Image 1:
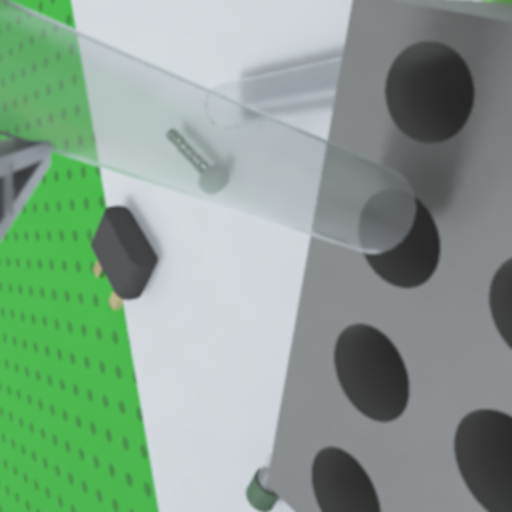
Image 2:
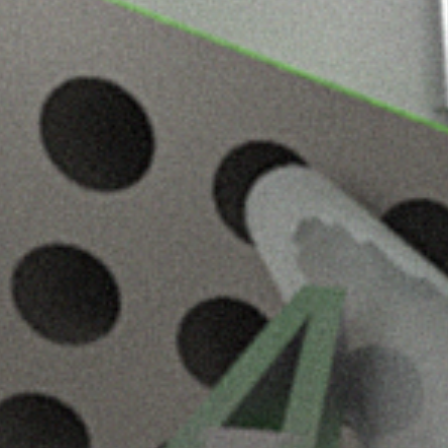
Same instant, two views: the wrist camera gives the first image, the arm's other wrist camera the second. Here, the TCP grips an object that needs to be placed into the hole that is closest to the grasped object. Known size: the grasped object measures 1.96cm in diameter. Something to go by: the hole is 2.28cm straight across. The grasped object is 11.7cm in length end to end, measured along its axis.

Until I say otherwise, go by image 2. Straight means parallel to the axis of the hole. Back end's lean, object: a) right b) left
a
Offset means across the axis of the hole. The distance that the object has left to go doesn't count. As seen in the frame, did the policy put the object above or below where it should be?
Below
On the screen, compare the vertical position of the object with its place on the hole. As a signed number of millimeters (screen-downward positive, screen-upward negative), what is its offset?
+3.5 mm
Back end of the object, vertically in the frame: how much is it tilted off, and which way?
8°, down
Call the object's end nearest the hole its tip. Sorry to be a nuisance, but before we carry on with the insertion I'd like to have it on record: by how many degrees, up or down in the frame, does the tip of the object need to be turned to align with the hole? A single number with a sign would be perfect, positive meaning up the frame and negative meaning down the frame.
-8°
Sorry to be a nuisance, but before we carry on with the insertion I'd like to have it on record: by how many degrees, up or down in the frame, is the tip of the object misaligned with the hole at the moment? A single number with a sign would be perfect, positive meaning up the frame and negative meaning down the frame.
+8°
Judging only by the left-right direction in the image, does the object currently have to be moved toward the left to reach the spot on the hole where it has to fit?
Yes
